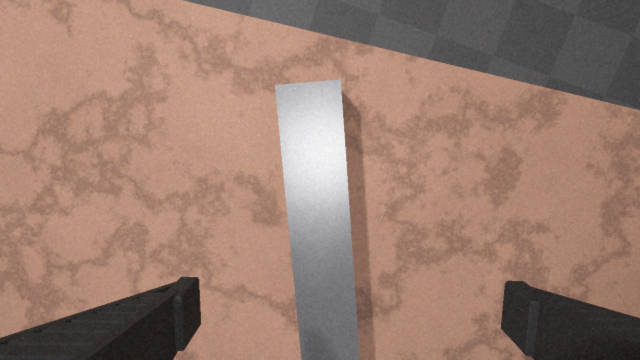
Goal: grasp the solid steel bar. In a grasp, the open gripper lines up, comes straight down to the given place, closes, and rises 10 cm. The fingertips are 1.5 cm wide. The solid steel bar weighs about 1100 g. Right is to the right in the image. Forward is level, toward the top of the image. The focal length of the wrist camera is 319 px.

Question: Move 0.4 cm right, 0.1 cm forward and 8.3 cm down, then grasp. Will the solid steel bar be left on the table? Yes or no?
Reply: No
